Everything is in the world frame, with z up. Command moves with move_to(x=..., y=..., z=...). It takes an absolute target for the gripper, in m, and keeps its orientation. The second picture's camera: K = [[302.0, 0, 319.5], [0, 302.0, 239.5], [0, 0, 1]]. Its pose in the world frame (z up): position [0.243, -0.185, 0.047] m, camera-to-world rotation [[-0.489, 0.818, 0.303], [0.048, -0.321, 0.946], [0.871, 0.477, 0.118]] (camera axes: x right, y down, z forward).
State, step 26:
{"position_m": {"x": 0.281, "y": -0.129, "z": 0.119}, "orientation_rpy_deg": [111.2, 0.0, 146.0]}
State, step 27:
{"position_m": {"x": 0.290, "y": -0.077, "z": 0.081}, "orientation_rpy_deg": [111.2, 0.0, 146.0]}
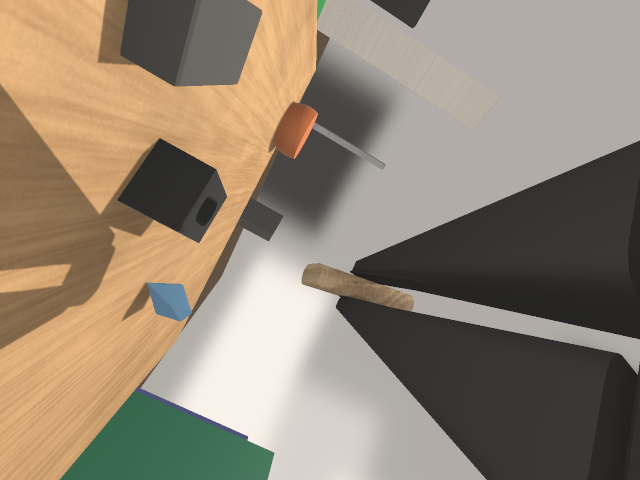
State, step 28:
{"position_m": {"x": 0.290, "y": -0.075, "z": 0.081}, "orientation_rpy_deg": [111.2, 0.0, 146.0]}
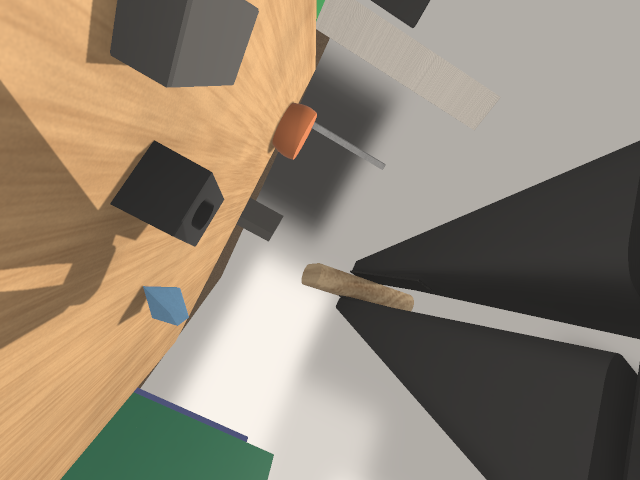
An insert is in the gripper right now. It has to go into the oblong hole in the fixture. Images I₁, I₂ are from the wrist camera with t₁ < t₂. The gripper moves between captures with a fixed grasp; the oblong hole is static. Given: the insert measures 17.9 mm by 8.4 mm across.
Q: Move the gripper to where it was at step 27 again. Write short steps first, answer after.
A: Now at {"x": 0.290, "y": -0.075, "z": 0.081}
Move by {"x": 0.000, "y": -0.002, "z": 0.000}
x: 0.290 + 0.000 = 0.290
y: -0.075 - 0.002 = -0.077
z: 0.081 + 0.000 = 0.081
Final answer: move_to(x=0.290, y=-0.077, z=0.081)
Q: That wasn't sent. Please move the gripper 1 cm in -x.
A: move_to(x=0.280, y=-0.075, z=0.081)
